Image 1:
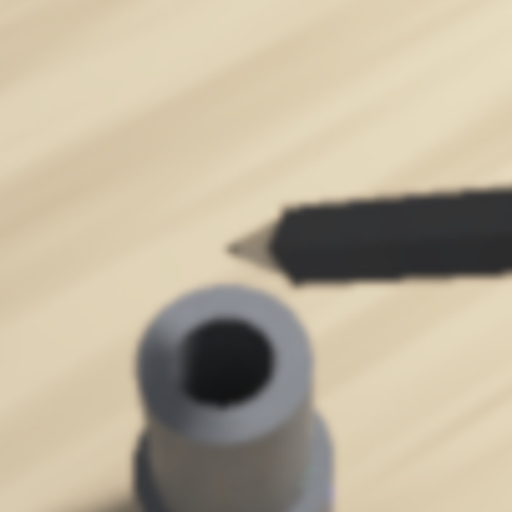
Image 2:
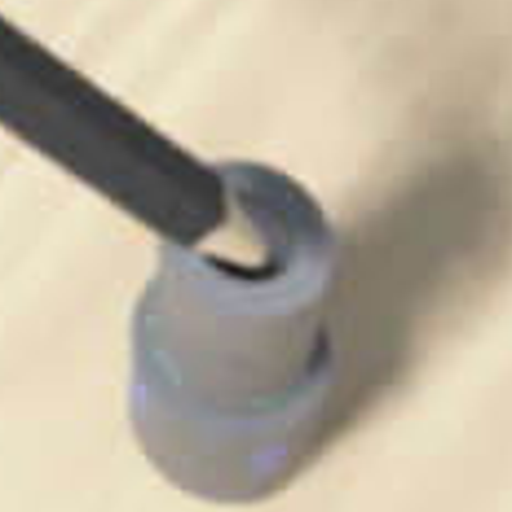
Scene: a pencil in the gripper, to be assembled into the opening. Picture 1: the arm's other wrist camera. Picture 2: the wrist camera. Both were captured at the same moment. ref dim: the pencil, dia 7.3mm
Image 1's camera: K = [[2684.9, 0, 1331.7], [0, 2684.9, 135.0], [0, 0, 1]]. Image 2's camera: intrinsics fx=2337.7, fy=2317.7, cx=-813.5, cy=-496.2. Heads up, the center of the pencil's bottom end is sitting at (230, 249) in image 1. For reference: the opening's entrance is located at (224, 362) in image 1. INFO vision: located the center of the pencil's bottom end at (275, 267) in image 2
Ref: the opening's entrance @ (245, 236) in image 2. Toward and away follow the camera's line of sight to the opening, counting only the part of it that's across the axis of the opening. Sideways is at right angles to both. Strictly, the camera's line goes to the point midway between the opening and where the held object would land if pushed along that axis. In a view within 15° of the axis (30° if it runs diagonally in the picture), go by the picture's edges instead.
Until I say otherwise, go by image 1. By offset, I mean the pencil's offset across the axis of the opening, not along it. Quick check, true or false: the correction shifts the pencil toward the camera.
True

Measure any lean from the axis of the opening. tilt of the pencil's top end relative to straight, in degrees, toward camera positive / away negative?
+19.6°

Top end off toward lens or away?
toward

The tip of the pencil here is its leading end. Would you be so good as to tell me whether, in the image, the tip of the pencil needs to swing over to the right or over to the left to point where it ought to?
It needs to swing 27.2° over to the right.
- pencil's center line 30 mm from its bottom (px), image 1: (433, 235)
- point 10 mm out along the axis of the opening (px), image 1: (221, 326)
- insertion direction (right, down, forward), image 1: [-0.33, 0.36, 0.87]
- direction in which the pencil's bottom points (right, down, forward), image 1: [-0.76, 0.06, 0.65]
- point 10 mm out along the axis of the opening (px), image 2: (251, 198)
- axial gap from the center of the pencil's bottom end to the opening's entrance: 1.1 cm
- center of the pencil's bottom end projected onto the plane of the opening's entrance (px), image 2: (267, 307)
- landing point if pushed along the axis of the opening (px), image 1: (233, 293)
